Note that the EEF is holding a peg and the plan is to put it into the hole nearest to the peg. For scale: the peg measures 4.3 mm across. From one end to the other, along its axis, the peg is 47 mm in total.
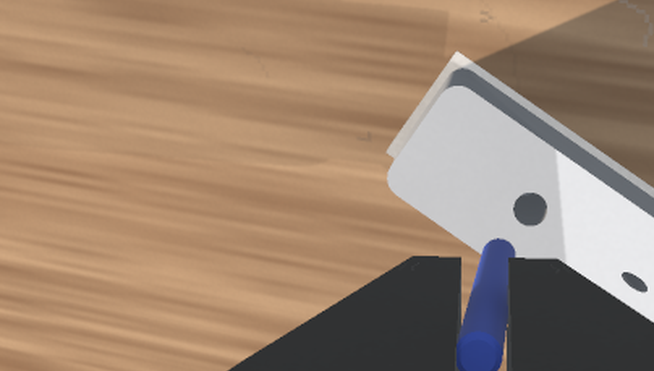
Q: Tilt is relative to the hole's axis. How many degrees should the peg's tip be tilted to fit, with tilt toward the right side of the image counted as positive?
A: -3°
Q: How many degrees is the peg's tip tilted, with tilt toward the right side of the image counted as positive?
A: 3°
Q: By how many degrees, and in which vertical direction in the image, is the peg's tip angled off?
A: 2° down
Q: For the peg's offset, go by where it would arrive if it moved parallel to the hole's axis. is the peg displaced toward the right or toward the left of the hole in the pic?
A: toward the left
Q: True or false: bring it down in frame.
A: False
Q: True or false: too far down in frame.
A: True
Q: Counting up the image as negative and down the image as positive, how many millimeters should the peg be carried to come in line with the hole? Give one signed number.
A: -3.7 mm
